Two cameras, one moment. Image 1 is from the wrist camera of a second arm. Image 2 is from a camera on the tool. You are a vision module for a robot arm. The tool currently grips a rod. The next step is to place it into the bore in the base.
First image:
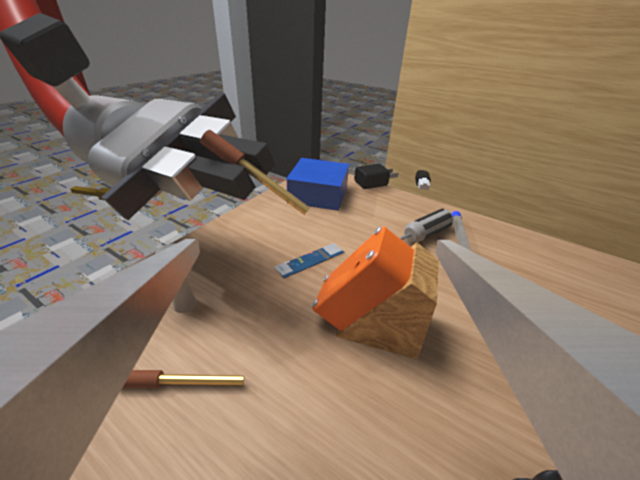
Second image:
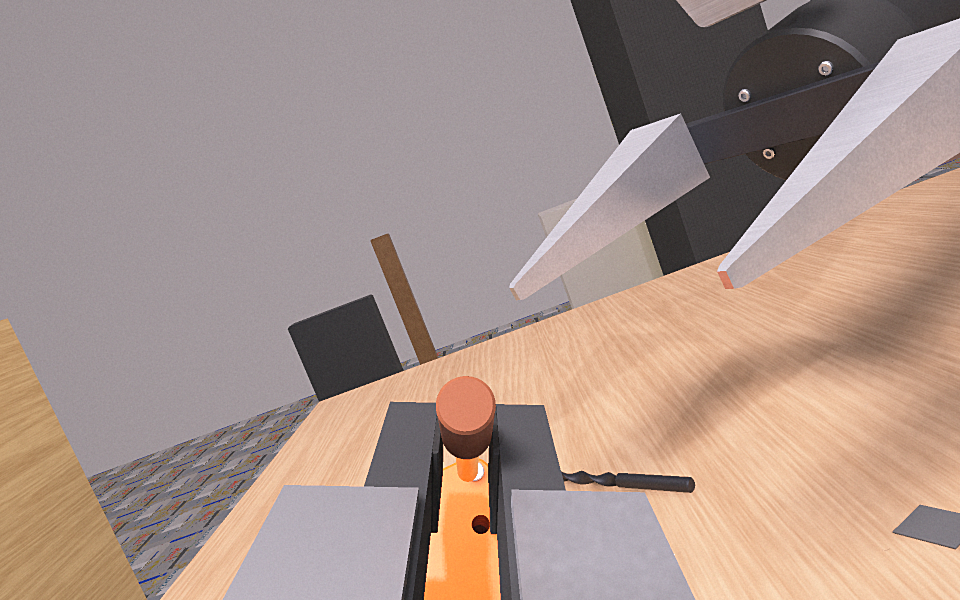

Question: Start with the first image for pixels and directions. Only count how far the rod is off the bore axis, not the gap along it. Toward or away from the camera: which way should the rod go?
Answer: Away from the camera

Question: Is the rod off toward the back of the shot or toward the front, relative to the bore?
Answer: Toward the front

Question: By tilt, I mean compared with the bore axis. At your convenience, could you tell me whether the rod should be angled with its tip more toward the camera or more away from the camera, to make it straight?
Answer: Away

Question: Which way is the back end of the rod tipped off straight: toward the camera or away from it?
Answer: The back end is tipped away from the camera.
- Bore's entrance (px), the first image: [357, 265]
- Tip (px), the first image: [307, 211]
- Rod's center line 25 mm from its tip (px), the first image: [272, 185]
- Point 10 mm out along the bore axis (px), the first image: [344, 255]
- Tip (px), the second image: [467, 471]
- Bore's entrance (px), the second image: [480, 524]
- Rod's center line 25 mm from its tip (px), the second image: [467, 454]
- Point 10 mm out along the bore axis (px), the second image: [481, 519]
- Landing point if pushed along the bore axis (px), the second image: [466, 501]
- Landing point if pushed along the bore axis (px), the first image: [365, 256]

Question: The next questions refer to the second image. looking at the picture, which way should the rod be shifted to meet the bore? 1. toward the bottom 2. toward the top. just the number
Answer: 1

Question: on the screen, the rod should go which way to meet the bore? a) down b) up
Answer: a

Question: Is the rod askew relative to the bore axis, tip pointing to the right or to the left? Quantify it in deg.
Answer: Right, 1 degree
